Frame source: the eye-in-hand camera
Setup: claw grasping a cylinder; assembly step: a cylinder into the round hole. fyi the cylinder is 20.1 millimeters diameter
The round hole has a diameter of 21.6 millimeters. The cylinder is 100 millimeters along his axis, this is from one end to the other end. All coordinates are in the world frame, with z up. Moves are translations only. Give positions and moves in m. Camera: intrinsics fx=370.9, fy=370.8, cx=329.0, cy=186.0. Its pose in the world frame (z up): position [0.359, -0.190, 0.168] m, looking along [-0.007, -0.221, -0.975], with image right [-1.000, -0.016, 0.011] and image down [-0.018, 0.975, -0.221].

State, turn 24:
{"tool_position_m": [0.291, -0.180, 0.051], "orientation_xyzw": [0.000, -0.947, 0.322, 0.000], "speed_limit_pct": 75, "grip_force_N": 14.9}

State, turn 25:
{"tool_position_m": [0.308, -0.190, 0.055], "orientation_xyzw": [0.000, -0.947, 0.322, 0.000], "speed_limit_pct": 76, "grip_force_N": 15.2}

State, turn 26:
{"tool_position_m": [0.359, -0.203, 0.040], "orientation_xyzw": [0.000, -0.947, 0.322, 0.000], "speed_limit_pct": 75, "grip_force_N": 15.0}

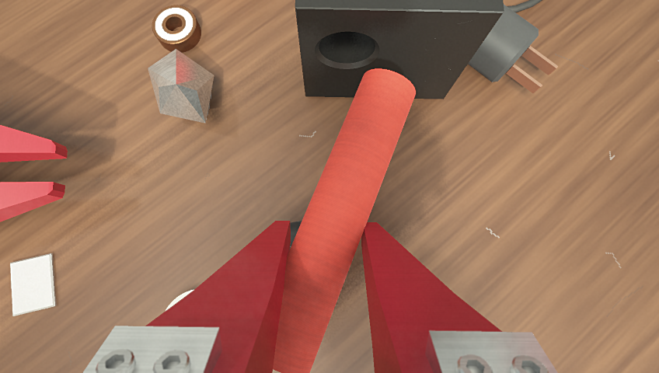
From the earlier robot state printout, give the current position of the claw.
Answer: [0.359, -0.203, 0.040]
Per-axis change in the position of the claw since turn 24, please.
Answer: [0.068, -0.023, -0.011]
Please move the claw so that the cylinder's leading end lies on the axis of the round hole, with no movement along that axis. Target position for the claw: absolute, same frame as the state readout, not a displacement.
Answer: [0.374, -0.203, 0.036]
